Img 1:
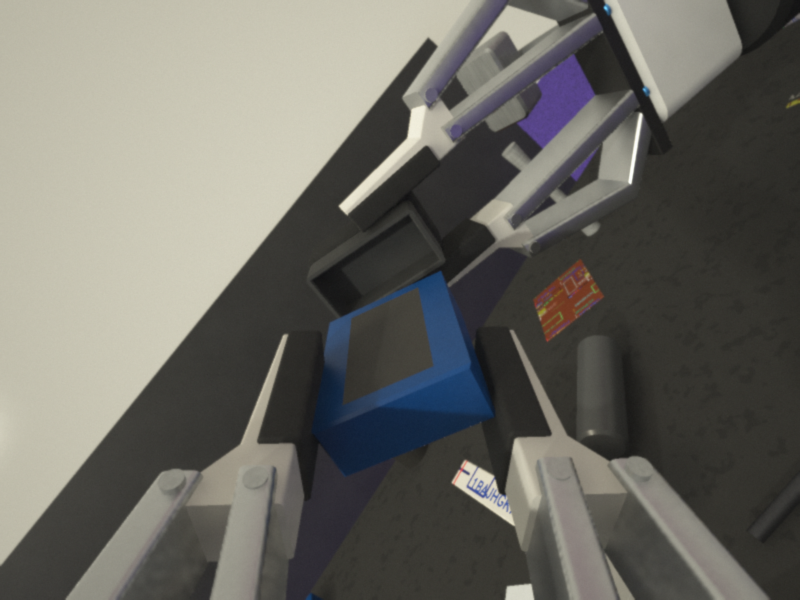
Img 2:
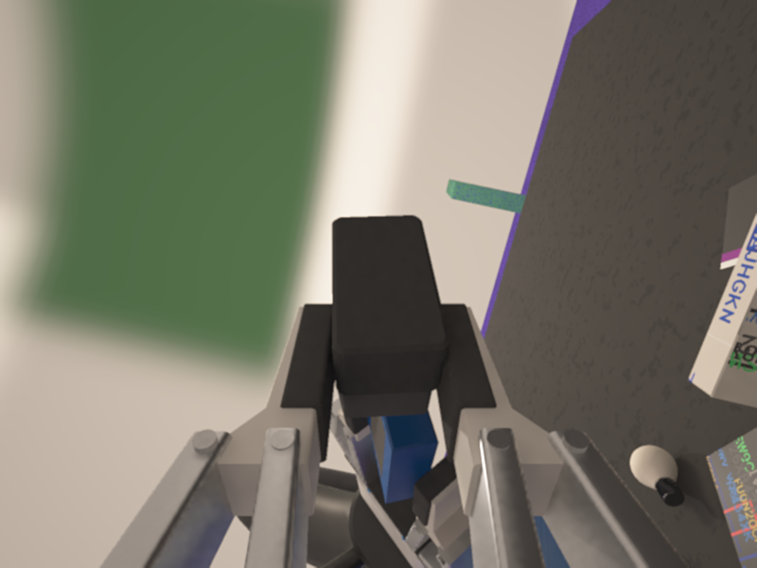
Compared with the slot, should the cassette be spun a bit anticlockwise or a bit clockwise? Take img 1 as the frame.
anticlockwise
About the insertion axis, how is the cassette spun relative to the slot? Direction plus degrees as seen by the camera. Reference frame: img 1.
CW 8°
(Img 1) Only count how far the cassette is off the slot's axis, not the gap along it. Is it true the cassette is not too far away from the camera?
No
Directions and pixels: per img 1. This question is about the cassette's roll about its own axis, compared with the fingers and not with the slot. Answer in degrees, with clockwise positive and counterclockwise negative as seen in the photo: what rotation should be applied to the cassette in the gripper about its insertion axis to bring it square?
+26°
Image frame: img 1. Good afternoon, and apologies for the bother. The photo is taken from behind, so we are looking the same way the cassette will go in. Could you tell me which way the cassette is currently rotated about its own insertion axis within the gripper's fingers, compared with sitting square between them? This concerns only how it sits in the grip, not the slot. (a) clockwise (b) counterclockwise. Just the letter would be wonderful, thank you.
b
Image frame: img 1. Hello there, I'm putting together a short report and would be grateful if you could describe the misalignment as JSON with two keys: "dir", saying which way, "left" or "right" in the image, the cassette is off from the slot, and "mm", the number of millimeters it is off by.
{"dir": "right", "mm": 6}
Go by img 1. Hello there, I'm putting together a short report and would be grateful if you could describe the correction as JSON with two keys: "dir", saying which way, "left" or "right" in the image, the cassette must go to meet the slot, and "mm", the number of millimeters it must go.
{"dir": "left", "mm": 6}
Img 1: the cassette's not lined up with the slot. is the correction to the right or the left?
to the left
